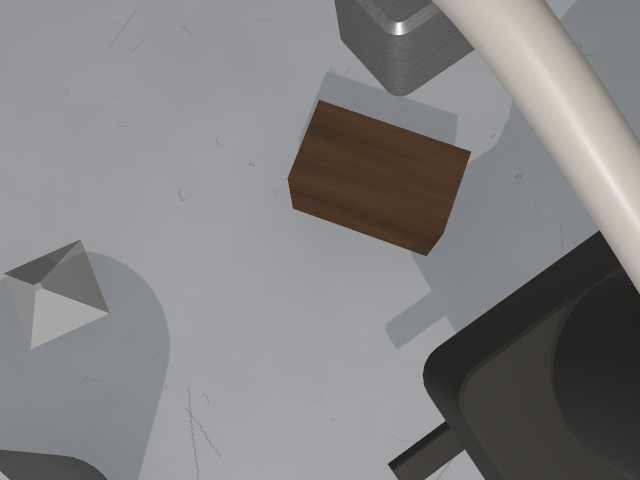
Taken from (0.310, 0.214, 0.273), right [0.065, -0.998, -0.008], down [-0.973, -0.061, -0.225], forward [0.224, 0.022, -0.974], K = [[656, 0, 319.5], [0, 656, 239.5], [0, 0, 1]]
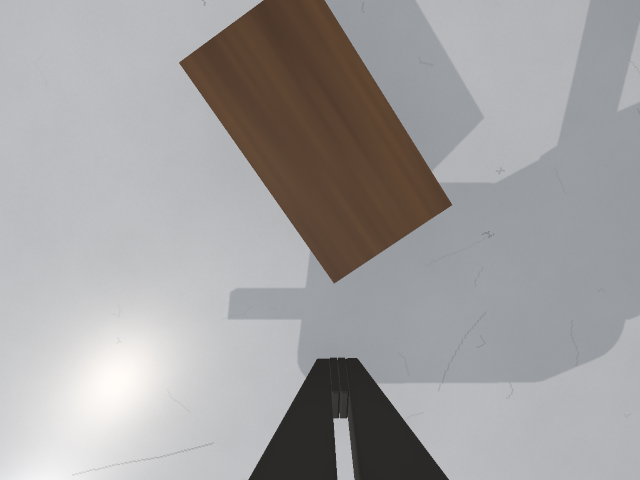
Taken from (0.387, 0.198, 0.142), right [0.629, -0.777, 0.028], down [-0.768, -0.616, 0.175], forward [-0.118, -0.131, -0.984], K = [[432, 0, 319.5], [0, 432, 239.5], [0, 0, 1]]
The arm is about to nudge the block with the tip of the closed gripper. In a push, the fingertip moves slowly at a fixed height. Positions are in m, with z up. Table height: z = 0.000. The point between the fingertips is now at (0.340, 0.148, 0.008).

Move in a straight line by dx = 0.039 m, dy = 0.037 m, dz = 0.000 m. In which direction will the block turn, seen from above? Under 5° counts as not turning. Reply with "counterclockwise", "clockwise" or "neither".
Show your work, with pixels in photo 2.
The push goes from (336, 369) to (323, 209).
In photo 2, it goes mostly up.
The center of mass is at (318, 141).
The push's line passes through the center of mass.
Pushing up, through the center of mass, slides it with almost no turn.
Answer: neither
